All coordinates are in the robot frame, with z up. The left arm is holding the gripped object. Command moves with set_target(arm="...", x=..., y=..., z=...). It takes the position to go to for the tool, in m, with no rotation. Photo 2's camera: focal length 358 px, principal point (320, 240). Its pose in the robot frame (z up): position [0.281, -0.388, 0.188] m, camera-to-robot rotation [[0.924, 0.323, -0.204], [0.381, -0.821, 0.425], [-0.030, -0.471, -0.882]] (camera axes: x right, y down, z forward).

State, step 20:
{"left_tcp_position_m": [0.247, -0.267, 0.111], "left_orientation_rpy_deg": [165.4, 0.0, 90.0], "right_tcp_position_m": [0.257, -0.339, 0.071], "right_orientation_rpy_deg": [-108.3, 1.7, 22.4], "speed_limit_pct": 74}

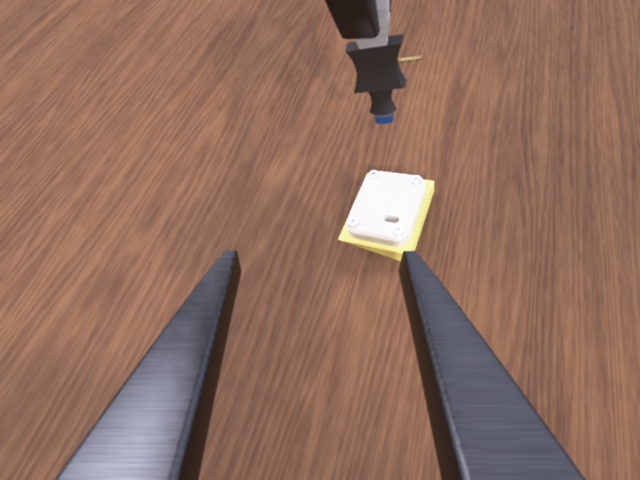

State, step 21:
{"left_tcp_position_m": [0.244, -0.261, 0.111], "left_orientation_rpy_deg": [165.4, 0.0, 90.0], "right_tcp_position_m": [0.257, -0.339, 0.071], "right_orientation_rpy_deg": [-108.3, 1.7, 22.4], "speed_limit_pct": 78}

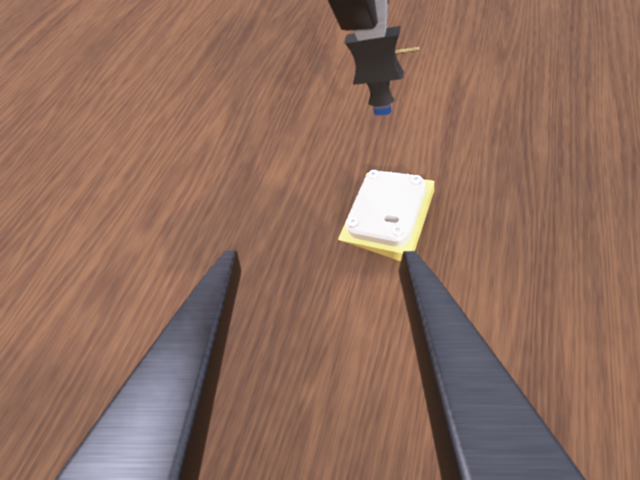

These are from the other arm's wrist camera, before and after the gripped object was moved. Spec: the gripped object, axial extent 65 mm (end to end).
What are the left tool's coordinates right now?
[0.244, -0.261, 0.111]
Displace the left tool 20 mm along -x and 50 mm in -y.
set_target(arm="left", x=0.224, y=-0.311, z=0.111)
